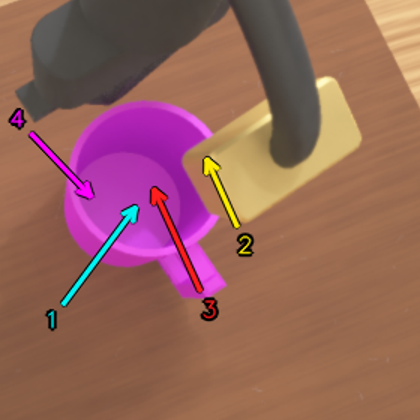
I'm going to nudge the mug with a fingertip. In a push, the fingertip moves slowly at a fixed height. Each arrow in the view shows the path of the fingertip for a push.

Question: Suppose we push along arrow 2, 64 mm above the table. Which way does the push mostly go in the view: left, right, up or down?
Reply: up

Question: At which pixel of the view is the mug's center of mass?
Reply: (138, 204)

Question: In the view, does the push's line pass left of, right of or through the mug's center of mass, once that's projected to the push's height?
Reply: Right of it

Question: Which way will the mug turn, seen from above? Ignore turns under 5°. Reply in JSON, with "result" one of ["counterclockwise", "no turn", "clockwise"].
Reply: {"result": "counterclockwise"}
